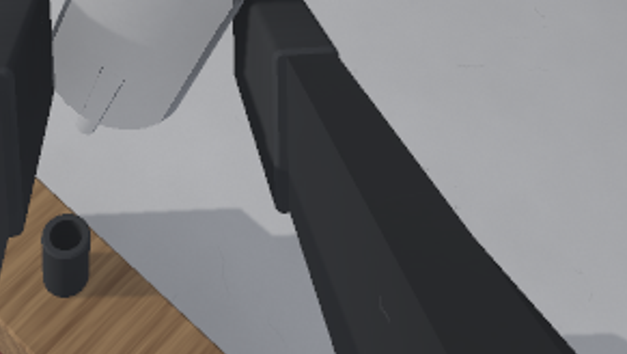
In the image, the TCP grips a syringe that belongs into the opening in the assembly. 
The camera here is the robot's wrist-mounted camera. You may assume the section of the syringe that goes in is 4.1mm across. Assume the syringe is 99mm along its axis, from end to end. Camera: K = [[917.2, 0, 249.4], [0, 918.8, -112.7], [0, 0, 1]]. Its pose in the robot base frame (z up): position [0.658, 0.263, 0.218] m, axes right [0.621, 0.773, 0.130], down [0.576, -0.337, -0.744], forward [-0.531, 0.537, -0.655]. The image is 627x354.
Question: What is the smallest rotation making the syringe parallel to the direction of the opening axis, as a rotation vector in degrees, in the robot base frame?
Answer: [12, -10, 0]
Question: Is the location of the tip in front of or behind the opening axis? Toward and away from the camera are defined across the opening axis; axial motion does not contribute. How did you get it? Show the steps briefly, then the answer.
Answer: Tip at (86, 125), opening at (66, 234)
Gap along the axis ≈ 26.0 mm
Pushed straight in, it lands at (84, 208)
Its miss has a component of 25.8 px away from the viewer
Scale that way ≈ 5.23 px/mm
Offset = 25.8 / 5.23 = 4.9 mm
Final answer: Behind
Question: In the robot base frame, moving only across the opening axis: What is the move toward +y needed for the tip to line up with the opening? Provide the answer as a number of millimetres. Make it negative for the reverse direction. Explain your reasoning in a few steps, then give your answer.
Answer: Move to the right ≈ -3.1 mm, along [0.52, 0.85, 0.00]
Move away from the viewer ≈ -4.9 mm, along [-0.85, 0.52, 0.00]
y: -3.1 × 0.85 + -4.9 × 0.52 = -5.2 mm
Final answer: -5.2
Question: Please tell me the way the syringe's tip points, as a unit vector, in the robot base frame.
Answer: [-0.16, -0.21, -0.96]
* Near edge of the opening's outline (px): (65, 250)
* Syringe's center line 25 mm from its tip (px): (134, 33)
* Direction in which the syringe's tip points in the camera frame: [-0.39, 0.69, 0.61]
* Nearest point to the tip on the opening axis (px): (65, 153)
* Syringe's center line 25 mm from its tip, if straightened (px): (88, 26)
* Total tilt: 15 degrees
